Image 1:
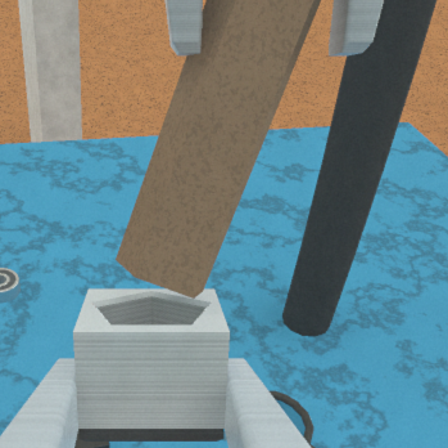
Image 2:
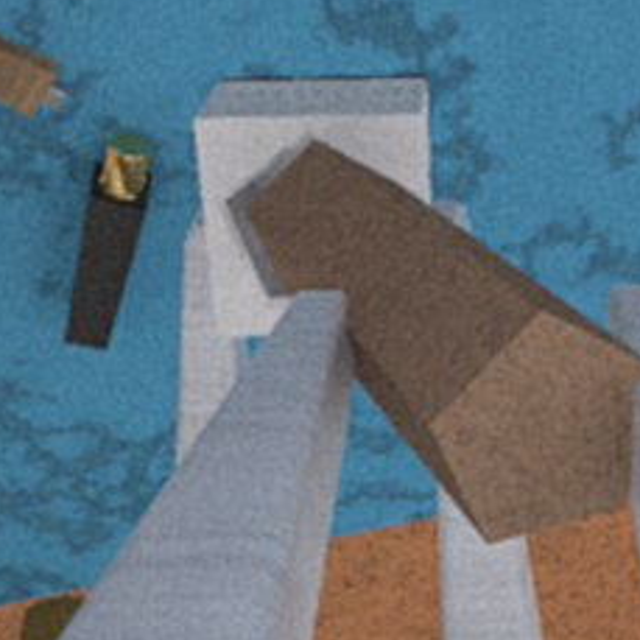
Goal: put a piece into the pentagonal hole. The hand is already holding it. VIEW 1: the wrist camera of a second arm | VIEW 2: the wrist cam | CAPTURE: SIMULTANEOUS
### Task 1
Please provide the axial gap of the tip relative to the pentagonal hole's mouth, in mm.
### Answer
6
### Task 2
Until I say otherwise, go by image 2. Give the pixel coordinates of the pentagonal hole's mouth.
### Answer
(315, 229)
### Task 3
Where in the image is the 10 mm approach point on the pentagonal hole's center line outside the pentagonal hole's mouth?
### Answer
(307, 254)
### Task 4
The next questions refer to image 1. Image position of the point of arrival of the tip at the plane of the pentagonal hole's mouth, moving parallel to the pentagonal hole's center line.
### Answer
(160, 303)
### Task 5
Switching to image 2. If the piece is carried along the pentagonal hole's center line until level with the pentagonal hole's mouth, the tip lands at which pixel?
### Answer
(329, 206)
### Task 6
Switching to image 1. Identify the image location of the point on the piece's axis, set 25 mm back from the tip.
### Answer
(203, 166)
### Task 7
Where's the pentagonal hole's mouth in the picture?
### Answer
(151, 308)
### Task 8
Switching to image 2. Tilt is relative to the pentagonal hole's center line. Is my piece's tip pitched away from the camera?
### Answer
Yes.
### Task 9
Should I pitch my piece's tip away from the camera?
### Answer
No.
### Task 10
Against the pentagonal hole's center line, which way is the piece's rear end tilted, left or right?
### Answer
Right
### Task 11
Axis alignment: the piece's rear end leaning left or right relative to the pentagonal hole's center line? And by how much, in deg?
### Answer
18 deg right
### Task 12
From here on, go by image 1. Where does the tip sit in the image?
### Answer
(161, 279)
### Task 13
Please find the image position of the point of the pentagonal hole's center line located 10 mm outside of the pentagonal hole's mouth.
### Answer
(151, 262)
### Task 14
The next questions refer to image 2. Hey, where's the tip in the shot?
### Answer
(325, 220)
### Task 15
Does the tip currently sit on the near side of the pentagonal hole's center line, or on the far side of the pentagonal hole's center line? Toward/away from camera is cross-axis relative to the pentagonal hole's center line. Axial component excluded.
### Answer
Near side
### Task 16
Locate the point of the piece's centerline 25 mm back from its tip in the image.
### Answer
(379, 271)
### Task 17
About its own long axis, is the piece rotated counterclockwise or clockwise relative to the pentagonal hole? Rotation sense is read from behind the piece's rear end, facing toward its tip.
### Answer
Counterclockwise
